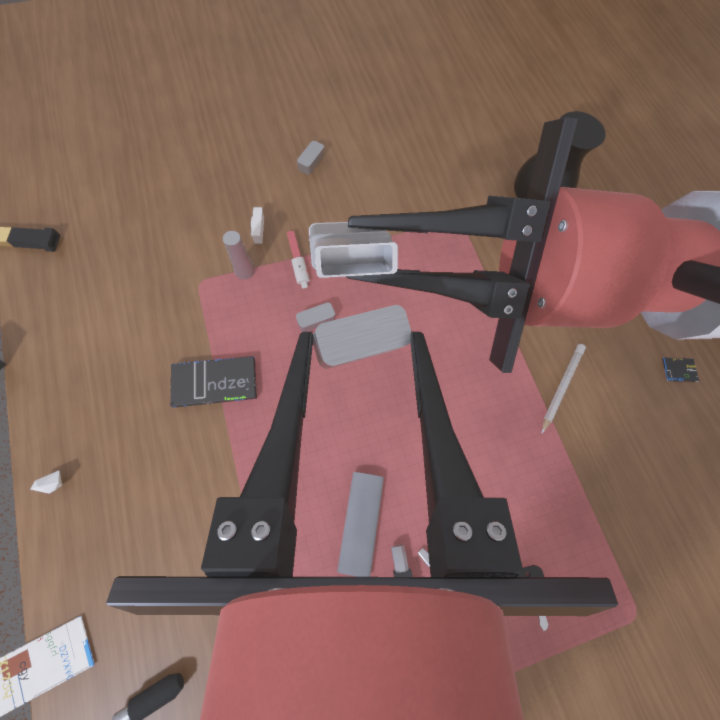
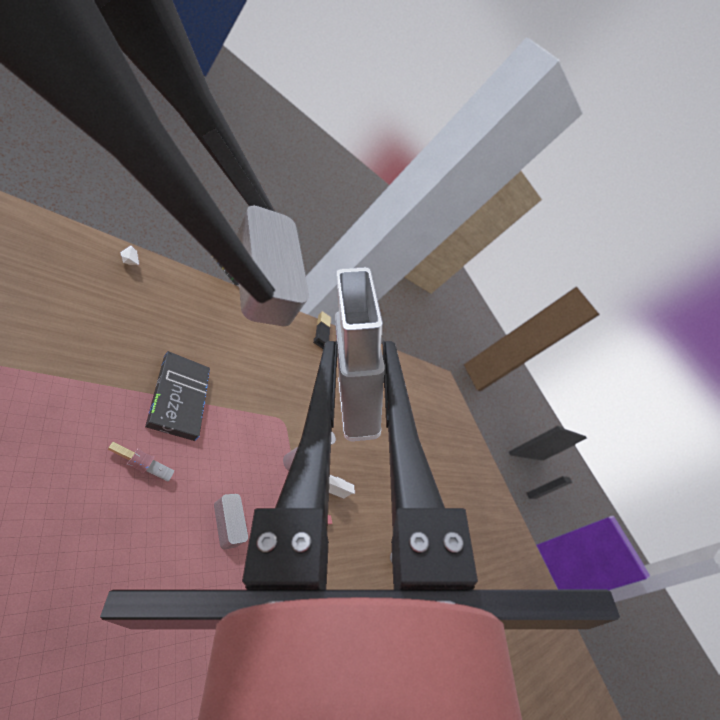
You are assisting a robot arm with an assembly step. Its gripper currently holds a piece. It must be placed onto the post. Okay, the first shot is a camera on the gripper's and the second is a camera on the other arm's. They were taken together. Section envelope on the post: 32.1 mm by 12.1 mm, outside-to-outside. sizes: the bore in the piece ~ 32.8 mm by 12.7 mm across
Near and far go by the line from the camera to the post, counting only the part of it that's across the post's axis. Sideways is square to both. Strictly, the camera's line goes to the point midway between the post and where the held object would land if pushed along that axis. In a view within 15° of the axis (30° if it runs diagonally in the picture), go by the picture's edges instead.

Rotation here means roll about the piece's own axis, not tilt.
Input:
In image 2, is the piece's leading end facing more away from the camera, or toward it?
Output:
Away
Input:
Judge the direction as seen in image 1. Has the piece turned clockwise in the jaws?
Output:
No
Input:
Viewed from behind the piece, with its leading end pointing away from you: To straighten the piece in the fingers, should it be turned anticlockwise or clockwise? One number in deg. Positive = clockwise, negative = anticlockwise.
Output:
17
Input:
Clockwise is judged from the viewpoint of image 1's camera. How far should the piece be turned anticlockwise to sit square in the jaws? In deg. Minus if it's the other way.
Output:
-17
